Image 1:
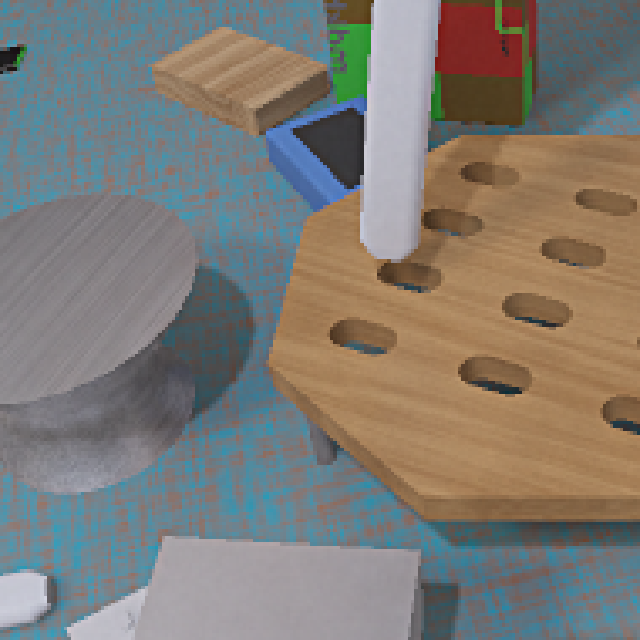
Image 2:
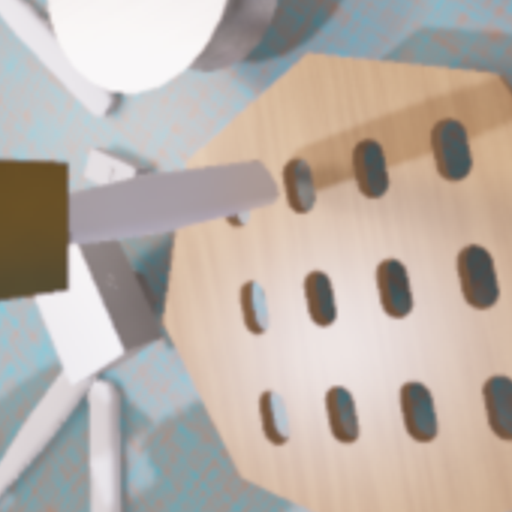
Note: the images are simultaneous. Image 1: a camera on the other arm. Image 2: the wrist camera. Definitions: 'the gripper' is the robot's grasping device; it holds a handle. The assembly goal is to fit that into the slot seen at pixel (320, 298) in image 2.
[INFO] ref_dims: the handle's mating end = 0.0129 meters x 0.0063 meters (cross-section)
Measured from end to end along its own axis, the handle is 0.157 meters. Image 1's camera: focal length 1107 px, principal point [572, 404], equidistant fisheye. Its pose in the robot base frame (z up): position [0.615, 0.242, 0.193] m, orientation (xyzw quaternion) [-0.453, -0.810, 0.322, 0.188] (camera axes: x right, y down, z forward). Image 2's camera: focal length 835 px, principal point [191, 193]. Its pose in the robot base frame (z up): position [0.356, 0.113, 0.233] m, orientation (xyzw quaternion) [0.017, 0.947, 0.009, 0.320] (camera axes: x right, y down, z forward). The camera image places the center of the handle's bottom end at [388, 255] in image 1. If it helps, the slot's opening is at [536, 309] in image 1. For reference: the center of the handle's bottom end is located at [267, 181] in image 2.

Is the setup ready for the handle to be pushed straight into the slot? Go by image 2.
Not yet. Swing the handle's back end 5 degrees toward the top of the picture and 8 degrees to the far side, pivoting on its leading end. Turn it 19 degrees clockwise, as seen from its back end. Move the handle 33.0 mm toward the bottom of the picture and 5.5 mm to the near side. Then slide it straight in.
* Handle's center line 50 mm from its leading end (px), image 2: [175, 199]
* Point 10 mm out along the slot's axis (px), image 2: [301, 303]
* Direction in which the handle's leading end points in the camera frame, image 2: [0.48, -0.09, 0.87]
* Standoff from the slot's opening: 8.4 mm
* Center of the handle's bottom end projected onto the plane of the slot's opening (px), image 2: [284, 180]
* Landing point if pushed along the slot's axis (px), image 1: [392, 284]

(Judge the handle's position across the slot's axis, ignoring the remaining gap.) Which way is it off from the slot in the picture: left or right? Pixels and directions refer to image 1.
Left
